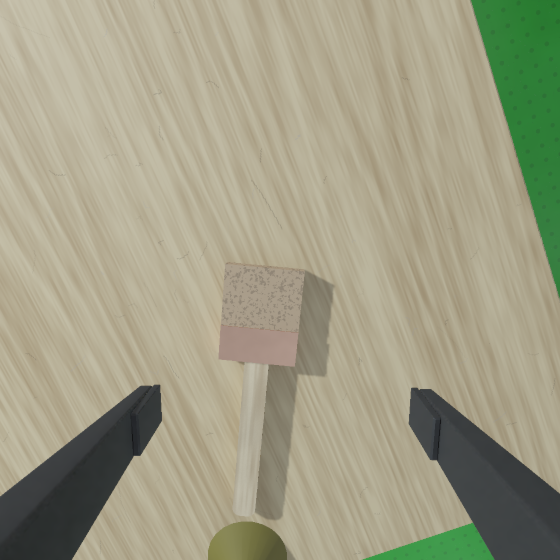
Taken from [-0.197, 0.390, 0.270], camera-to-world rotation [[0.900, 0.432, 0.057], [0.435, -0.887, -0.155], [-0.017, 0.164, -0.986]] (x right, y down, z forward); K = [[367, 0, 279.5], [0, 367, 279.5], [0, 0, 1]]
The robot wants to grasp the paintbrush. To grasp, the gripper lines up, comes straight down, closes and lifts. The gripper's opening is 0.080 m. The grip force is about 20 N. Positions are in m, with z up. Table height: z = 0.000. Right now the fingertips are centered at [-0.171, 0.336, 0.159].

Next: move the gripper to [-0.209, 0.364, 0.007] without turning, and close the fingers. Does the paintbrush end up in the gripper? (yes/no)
no

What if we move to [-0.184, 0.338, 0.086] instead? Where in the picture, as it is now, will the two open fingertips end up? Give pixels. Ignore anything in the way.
[187, 319] and [341, 321]

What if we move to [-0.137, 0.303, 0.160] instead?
[215, 528] and [451, 532]

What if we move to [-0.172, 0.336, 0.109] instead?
[197, 348] and [372, 350]

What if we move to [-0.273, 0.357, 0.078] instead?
[50, 210] and [204, 211]

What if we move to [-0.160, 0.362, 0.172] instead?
[219, 363] and [506, 366]

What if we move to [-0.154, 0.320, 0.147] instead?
[199, 441] and [418, 444]

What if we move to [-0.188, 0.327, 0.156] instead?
[106, 400] and [347, 403]
